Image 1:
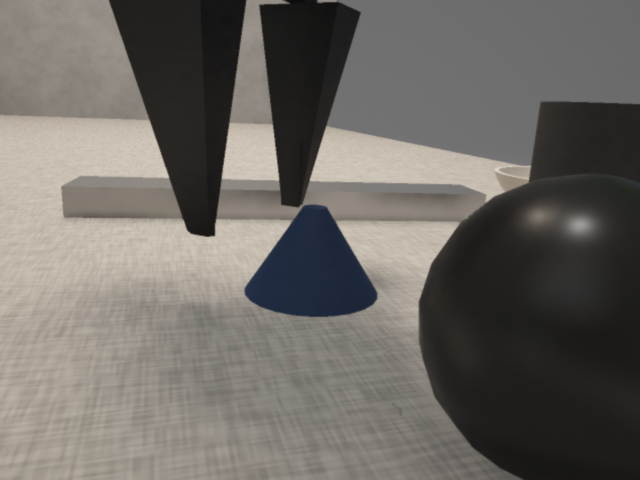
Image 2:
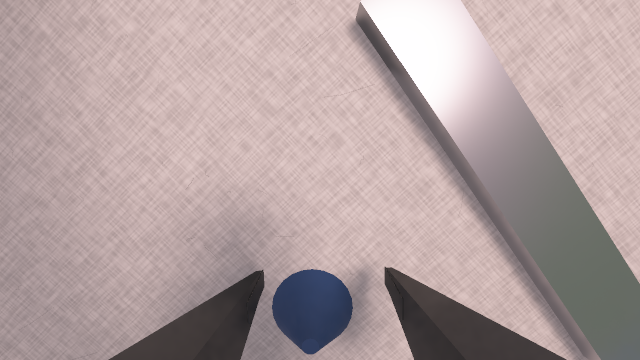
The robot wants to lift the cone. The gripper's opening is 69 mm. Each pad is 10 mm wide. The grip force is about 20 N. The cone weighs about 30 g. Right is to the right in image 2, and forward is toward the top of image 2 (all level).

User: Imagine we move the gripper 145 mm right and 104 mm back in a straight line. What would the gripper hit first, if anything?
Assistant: The cone
